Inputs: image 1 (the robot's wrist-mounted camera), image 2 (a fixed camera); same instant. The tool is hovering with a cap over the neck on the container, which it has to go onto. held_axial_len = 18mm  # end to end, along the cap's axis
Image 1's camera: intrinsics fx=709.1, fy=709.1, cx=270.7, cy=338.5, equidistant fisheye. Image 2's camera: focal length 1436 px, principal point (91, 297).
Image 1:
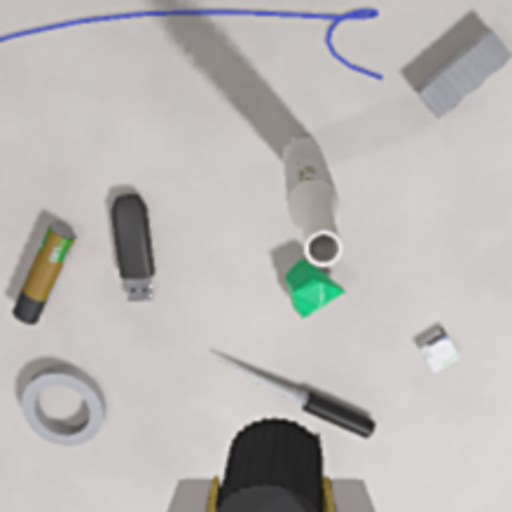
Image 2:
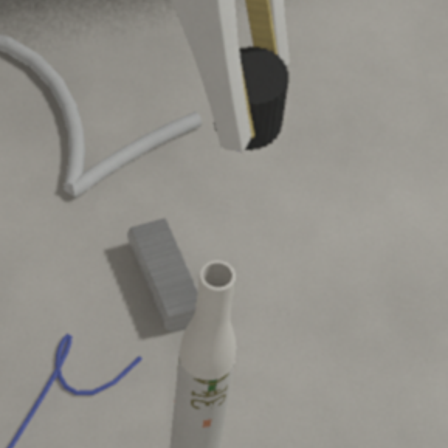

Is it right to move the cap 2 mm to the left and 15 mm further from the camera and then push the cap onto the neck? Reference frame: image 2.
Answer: Not yet. Swing the cap's back end 4 deg further from the camera, pivoting on its leading end. Then make that move, and push it straight on.
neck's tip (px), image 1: (323, 248)
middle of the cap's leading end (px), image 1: (276, 457)
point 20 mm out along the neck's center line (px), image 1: (329, 274)
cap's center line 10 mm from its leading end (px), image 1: (271, 494)
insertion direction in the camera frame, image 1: [0.00, -0.44, 0.90]
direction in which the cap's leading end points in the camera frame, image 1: [0.07, -0.44, 0.90]
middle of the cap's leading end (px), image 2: (247, 122)
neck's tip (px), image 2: (217, 275)
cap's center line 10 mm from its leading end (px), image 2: (250, 96)
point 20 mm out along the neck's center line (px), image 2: (222, 235)
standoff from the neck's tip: 87 mm
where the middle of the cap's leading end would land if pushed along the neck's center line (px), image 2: (219, 320)
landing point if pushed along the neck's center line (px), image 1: (273, 270)
